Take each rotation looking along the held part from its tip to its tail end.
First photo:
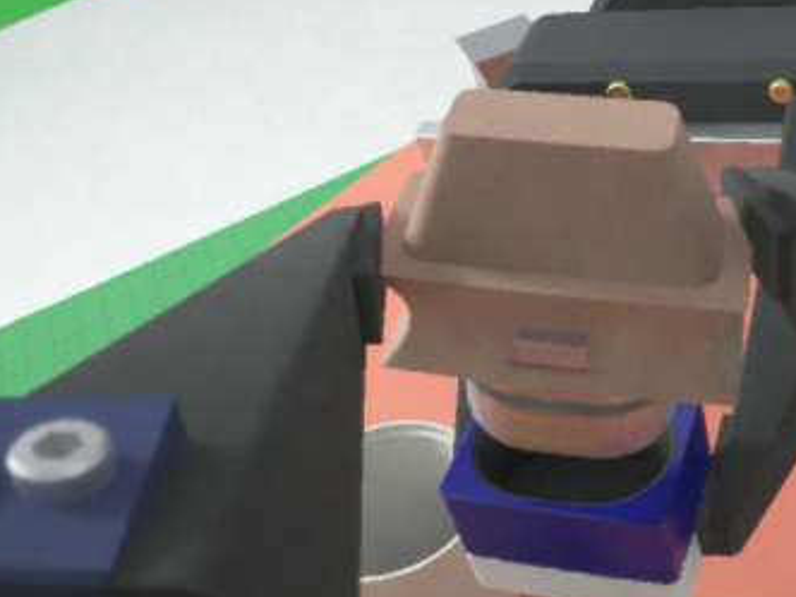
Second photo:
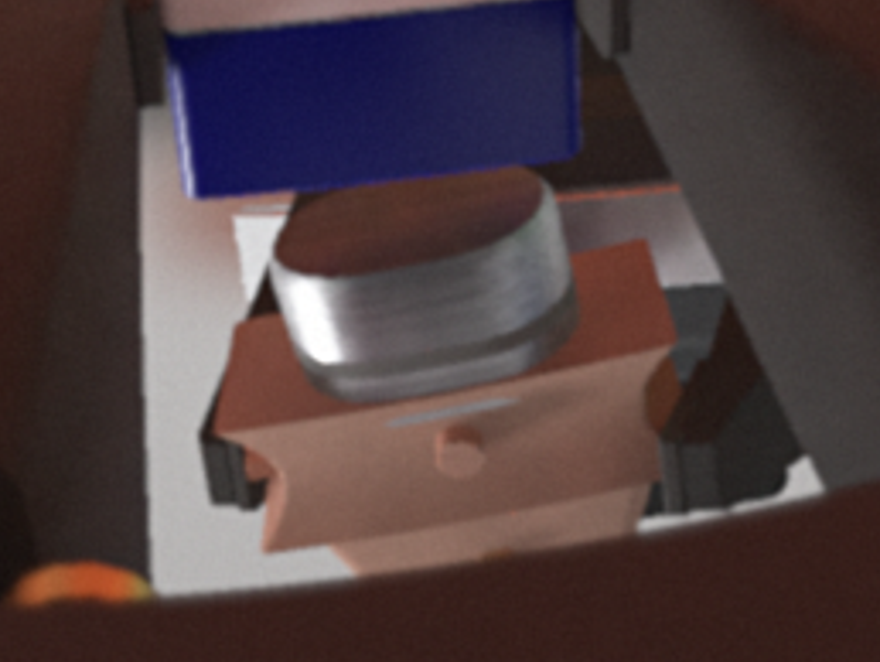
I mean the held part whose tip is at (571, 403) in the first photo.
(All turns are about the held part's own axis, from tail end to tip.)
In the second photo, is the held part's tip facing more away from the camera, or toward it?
Toward
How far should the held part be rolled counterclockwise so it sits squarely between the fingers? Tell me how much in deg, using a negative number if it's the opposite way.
-18
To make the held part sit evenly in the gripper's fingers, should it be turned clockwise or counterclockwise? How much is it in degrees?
Clockwise, 18°
